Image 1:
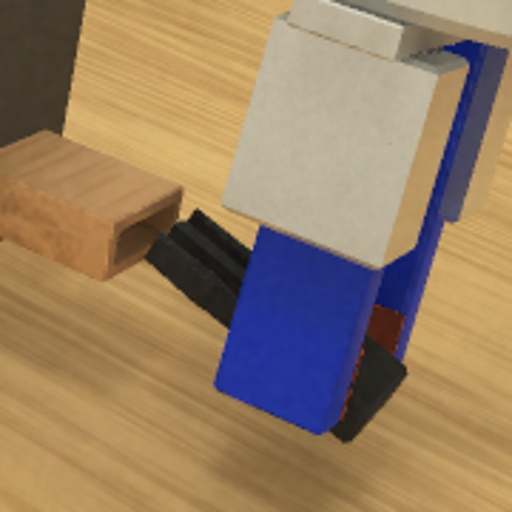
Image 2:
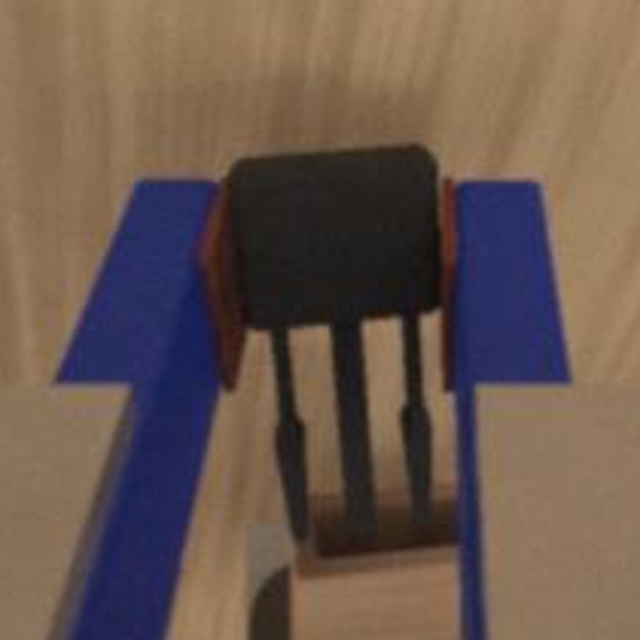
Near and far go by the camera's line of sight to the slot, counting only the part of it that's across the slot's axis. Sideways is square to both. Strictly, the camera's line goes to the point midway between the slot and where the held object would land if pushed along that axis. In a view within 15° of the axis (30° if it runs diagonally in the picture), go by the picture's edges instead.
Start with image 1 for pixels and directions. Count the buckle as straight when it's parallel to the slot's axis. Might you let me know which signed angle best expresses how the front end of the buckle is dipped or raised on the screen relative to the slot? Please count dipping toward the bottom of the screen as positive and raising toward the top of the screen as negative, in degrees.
-17°
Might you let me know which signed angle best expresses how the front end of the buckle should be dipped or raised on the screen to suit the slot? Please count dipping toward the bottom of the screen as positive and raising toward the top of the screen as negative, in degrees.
+17°
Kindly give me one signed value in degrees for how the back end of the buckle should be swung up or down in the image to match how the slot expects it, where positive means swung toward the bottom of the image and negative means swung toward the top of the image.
-17°
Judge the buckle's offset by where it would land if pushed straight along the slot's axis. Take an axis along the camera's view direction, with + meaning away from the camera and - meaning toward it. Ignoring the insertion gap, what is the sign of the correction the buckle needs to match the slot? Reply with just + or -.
-
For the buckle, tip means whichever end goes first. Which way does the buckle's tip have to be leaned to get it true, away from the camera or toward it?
Away
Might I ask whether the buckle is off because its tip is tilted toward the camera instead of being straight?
Yes
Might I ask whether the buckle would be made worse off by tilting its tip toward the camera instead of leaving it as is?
Yes
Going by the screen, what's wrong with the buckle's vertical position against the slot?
It's high
